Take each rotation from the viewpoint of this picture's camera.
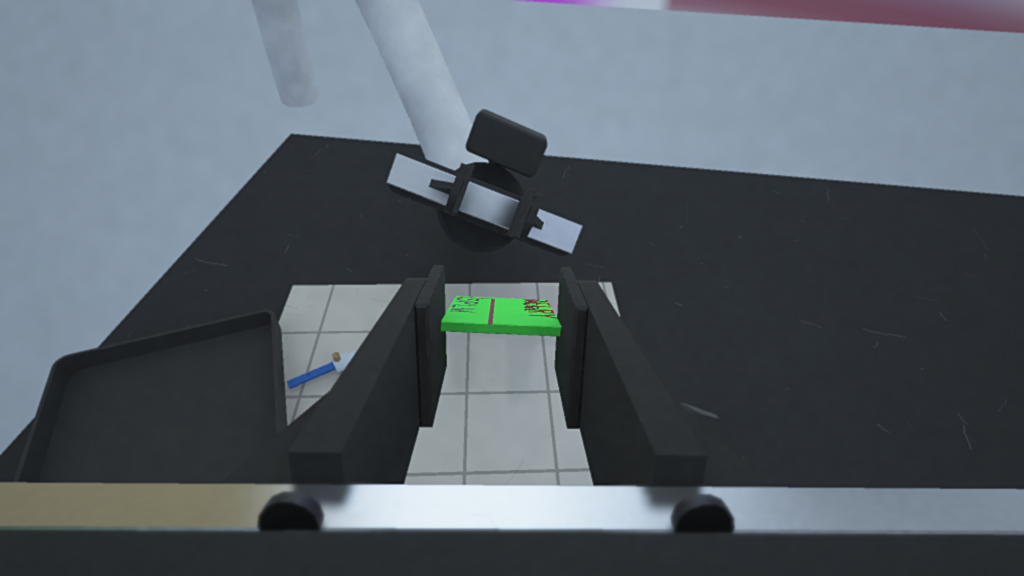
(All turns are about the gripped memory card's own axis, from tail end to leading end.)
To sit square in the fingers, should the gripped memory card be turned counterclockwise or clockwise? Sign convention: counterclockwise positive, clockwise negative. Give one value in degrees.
2
